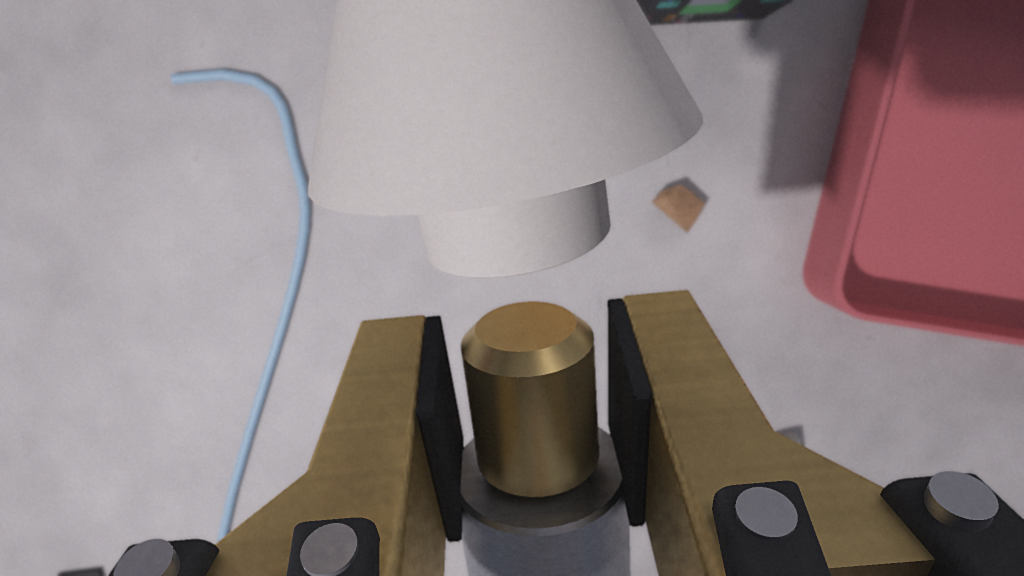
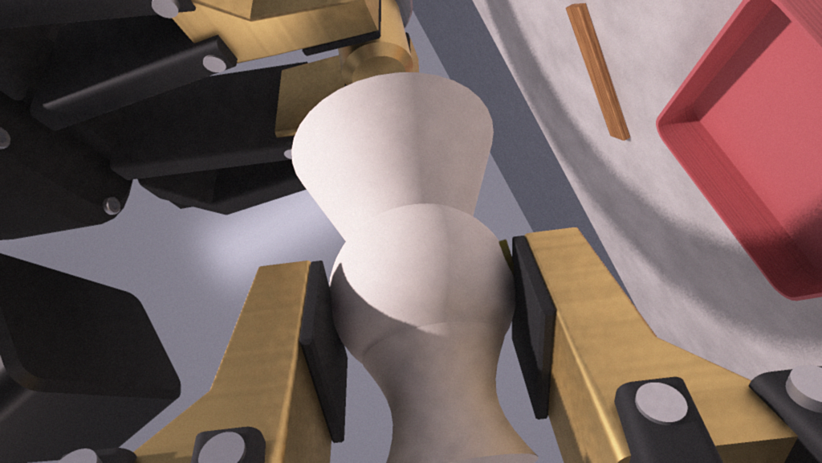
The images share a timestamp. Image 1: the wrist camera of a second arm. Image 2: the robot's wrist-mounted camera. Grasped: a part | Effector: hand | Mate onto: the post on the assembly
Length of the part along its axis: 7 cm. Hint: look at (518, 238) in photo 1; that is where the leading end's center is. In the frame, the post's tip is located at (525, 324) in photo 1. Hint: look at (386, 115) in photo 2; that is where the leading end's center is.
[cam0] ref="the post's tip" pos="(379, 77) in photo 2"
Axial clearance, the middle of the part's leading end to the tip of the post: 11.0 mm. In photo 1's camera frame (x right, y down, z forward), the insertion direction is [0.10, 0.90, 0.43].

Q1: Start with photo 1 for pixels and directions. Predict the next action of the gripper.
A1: Tilt the part's rear end 5° right, pivoting on its leading end. Then guide it straight on.

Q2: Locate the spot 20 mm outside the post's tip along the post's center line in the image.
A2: (509, 159)

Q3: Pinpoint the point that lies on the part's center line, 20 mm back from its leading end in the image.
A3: (483, 51)

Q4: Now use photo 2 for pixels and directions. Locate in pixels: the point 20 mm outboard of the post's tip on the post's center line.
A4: (393, 148)

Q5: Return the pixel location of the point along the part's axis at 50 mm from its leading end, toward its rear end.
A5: (430, 336)

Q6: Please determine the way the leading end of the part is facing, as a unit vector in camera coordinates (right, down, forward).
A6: [-0.16, -0.82, 0.55]

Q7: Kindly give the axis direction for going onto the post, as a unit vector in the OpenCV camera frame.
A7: [-0.17, -0.86, 0.48]

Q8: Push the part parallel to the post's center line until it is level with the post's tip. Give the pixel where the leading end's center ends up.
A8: (379, 77)

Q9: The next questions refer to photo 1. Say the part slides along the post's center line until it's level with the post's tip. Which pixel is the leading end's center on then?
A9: (526, 324)
